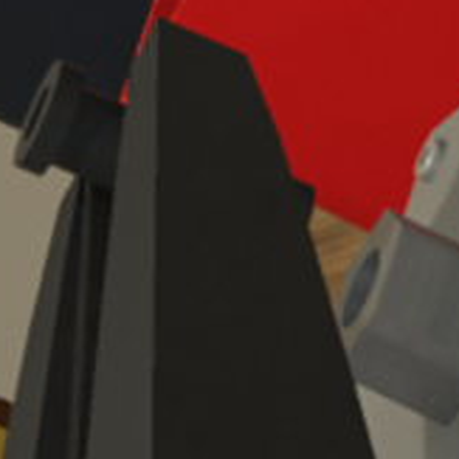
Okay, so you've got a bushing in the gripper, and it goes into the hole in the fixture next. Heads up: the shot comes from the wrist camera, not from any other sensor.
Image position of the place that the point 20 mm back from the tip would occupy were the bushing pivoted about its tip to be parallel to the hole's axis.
(56, 106)
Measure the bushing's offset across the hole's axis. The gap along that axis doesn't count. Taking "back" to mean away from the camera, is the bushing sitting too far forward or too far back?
too far forward
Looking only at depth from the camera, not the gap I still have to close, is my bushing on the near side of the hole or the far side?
It's on the near side.
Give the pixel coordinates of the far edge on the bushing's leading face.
(285, 219)
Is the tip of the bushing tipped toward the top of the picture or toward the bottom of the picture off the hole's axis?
Up
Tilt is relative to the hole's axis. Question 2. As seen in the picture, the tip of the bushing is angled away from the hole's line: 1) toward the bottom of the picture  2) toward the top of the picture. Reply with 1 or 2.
2
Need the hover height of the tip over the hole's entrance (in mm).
7 mm
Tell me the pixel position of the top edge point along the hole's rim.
(378, 248)
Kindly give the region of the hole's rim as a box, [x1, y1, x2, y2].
[341, 248, 380, 328]
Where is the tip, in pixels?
(296, 223)
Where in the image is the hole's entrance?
(361, 287)
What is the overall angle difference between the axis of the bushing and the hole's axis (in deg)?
6°
